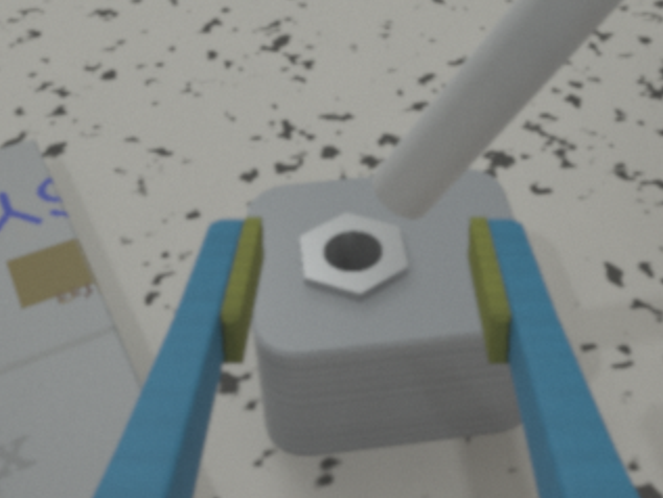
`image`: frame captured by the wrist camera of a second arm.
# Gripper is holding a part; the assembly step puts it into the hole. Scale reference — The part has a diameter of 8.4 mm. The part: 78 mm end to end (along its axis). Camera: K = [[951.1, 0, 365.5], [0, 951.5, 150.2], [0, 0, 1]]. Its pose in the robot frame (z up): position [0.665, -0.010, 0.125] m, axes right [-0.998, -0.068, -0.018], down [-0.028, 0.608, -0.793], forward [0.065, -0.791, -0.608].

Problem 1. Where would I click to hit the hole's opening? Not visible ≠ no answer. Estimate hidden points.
(352, 250)
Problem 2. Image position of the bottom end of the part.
(401, 191)
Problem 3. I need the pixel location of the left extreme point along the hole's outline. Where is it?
(322, 251)
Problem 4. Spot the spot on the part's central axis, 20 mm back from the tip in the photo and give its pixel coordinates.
(490, 89)
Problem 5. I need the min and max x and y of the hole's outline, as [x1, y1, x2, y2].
[322, 230, 383, 272]
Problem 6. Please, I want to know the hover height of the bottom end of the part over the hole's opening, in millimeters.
22.3
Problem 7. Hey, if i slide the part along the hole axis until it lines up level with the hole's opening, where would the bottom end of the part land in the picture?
(400, 313)
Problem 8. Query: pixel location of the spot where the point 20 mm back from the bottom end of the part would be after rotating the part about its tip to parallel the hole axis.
(402, 56)
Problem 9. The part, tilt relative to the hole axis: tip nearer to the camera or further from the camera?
Further
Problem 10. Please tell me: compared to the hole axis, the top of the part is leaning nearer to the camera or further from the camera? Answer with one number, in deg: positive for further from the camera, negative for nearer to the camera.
-9
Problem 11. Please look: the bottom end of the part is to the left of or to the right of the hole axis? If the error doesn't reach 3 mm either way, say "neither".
Right
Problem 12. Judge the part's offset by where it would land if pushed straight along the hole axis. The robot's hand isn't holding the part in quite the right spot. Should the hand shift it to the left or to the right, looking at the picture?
It should shift it to the left.
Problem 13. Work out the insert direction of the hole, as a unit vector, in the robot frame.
[0.00, 0.00, -1.00]
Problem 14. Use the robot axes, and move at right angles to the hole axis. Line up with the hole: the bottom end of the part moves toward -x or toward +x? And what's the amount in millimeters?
7.7 mm +x
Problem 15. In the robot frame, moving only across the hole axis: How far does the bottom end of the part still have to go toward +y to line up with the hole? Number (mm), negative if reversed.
-12.3
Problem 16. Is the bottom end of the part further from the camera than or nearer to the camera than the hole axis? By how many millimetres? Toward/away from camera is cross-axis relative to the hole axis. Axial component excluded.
12.8 mm nearer
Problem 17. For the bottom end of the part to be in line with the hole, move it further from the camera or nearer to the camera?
Further
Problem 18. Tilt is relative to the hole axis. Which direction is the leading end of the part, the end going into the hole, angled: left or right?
left
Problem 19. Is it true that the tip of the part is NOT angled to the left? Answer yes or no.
no
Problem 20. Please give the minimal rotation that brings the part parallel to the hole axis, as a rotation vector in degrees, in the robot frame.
[6, 30, 0]
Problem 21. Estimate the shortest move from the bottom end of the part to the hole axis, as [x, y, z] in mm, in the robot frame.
[7.7, -12.3, 0.0]
